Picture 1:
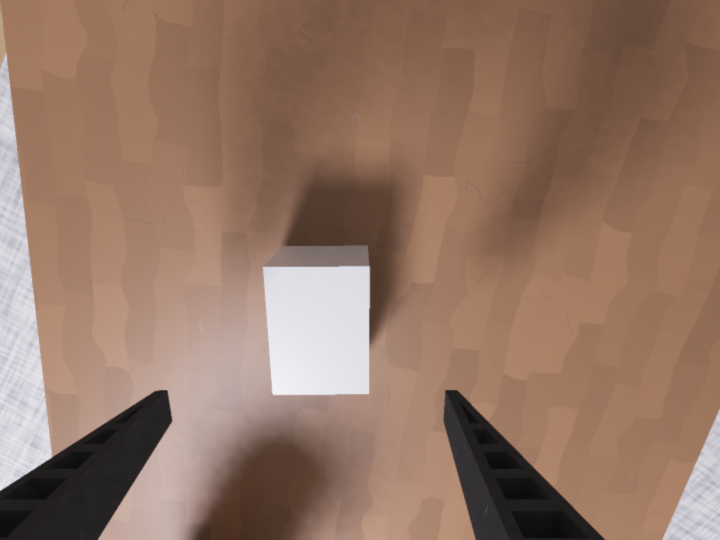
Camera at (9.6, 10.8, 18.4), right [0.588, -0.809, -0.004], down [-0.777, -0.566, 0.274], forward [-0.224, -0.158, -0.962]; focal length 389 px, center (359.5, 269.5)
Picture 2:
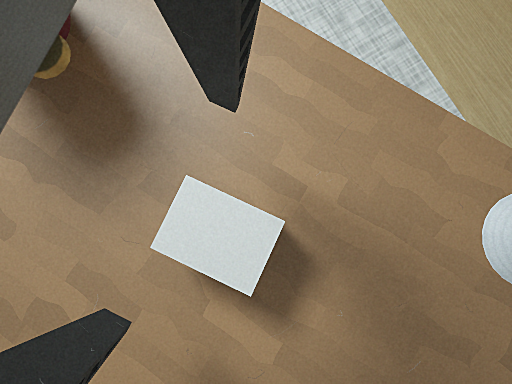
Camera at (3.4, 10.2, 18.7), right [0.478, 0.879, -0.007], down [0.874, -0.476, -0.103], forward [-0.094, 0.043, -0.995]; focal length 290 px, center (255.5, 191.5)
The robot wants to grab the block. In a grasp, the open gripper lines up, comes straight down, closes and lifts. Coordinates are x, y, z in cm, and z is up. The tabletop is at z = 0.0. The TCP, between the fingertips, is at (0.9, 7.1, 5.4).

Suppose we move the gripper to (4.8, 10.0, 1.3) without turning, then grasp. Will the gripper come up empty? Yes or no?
No

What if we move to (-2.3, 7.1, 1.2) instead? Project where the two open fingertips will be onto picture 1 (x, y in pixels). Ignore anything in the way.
(179, 398) and (387, 398)

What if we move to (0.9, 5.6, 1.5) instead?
(234, 372) and (451, 372)

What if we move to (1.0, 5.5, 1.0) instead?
(240, 368) and (452, 368)

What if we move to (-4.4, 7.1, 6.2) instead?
(97, 510) and (363, 510)

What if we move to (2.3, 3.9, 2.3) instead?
(274, 379) and (502, 379)

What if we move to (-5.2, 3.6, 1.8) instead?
(205, 480) and (408, 480)
